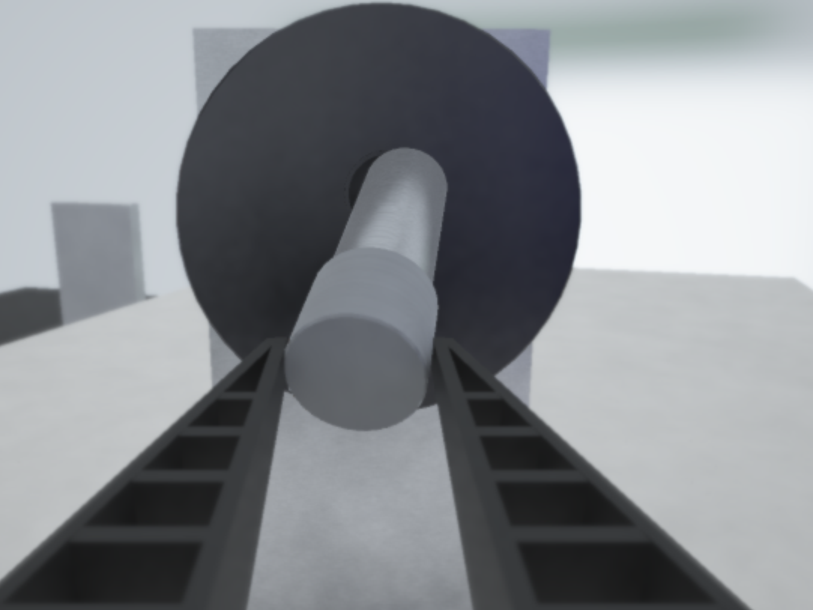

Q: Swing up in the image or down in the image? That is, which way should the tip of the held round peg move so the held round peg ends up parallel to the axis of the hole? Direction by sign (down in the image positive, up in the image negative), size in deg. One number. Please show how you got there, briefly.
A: Tip at (405, 187)
50 mm back along its center line: (383, 270)
If it were straight, that would be at (427, 197)
The difference has a component of 74.5 px down in the image
At about 4.36 px/mm, that's 74.5 / 4.36 = 17.1 mm
Its rear end leans asin(17.1 / 50) = 20° that way, so its tip points up in the image
=> 20

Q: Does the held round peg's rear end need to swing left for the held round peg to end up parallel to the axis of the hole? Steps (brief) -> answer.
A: Tip at (405, 187)
50 mm back along its center line: (383, 270)
If it were straight, that would be at (427, 197)
The difference has a component of 41.4 px left
At about 4.33 px/mm, that's 41.4 / 4.33 = 9.6 mm
Its rear end leans asin(9.6 / 50) = 11° that way, so its tip points right
=> No

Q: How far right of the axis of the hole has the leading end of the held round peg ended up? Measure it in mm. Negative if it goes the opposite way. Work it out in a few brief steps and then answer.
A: Tip at (405, 187), hole at (386, 193)
Gap along the axis ≈ 18.6 mm
Pushed straight in, it lands at (400, 185)
Its miss has a component of 13.6 px right
Scale that way ≈ 3.14 px/mm
Offset = 13.6 / 3.14 = 4.3 mm
=> 4.3

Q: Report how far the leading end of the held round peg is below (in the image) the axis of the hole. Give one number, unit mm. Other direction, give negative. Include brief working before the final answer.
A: Tip at (405, 187), hole at (386, 193)
Gap along the axis ≈ 18.6 mm
Pushed straight in, it lands at (400, 185)
Its miss has a component of 8.6 px up in the image
Scale that way ≈ 3.2 px/mm
Offset = 8.6 / 3.2 = 2.7 mm
=> -2.7

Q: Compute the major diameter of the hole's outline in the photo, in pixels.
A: 77

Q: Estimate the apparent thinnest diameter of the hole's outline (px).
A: 75

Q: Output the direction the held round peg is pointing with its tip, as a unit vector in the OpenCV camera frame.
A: [0.16, -0.55, 0.82]

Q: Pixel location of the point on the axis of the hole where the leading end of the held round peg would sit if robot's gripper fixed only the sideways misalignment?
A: (390, 197)
